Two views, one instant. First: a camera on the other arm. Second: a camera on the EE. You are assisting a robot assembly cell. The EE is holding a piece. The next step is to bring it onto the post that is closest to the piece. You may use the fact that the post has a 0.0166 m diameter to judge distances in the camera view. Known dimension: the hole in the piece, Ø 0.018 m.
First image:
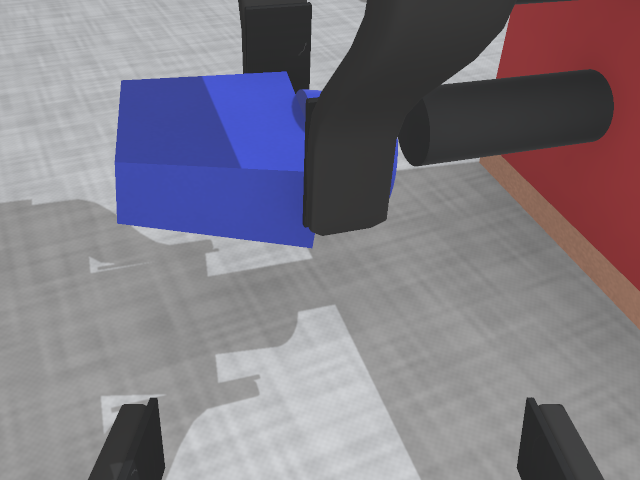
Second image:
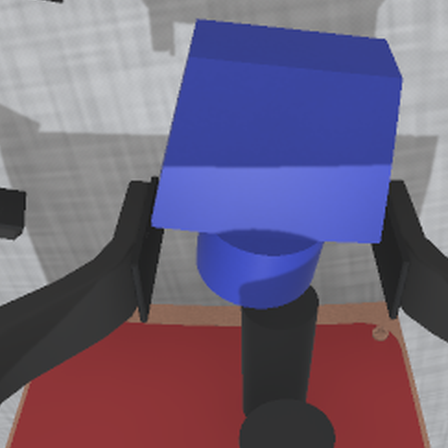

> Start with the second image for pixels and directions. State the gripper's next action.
Swing the piece's tail end 7° left and 6° away from the camera, pivoting on its leading end. Shift the piece 5 mm right and 2 mm towards the camera. Then slide it straight on.

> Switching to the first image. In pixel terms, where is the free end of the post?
(412, 127)

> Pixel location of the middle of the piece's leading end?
(376, 154)

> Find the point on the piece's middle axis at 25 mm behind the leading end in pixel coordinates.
(255, 151)

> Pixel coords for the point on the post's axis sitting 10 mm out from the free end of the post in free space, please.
(368, 132)

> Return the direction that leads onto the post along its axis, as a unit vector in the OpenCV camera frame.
[0.95, -0.16, 0.27]

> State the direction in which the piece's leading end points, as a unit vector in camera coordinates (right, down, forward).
[0.97, 0.00, 0.25]

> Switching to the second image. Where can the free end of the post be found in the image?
(279, 300)

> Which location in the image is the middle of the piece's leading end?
(255, 261)

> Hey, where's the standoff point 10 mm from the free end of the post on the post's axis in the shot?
(281, 268)

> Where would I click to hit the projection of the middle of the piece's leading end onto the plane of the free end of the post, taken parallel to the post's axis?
(255, 293)

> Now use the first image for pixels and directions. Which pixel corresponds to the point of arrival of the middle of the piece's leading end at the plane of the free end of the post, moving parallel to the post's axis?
(421, 148)

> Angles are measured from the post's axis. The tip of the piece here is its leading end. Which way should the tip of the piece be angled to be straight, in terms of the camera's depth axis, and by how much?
Away from the camera, 2°
